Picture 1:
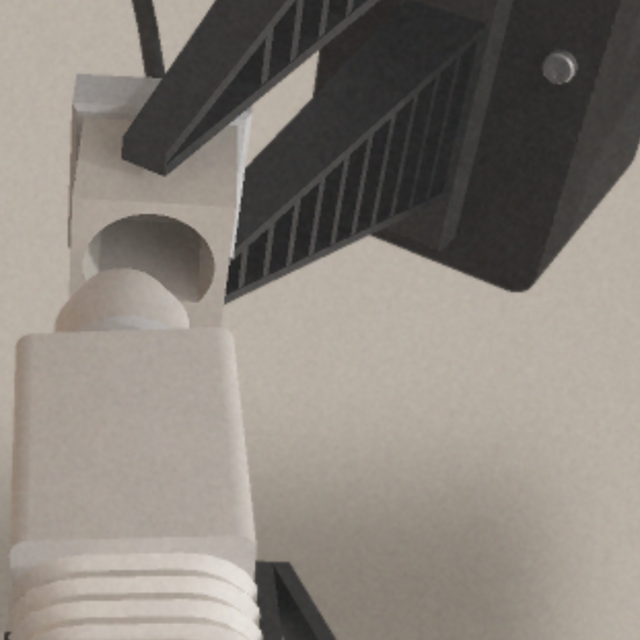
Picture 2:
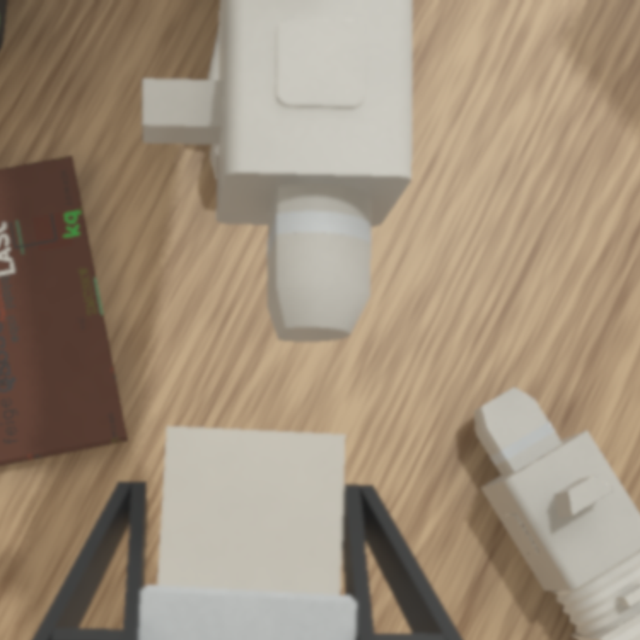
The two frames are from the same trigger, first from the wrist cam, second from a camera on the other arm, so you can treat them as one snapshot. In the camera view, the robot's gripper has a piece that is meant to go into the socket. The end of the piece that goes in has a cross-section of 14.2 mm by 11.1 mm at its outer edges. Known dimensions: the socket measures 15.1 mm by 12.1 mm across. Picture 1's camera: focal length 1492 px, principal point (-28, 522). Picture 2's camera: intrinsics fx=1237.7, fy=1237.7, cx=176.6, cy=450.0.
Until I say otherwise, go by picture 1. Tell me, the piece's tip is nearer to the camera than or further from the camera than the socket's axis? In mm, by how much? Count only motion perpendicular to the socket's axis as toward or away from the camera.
5 mm nearer

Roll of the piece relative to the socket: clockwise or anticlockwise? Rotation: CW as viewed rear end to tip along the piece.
anticlockwise

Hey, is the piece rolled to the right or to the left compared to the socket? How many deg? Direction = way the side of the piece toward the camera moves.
3 degrees left

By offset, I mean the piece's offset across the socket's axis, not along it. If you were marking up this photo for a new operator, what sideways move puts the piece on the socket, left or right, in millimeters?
Right, 3 mm

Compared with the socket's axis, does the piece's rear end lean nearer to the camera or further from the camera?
further

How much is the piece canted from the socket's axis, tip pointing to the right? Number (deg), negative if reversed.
-5
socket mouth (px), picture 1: (148, 268)
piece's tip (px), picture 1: (120, 304)
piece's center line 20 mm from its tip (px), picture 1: (125, 439)
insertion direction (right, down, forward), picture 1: [0.13, -0.73, 0.67]
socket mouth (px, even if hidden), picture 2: (253, 445)
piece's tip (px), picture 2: (306, 334)
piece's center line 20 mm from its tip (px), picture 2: (308, 161)
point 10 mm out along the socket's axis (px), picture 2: (257, 356)
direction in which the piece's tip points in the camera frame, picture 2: [-0.02, 1.00, -0.08]
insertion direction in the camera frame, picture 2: [-0.06, 0.98, -0.17]
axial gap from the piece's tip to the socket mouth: 13 mm
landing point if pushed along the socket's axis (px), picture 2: (301, 452)
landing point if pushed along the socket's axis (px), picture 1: (128, 228)

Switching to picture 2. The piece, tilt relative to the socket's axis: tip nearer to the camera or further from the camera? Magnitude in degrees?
5 degrees further
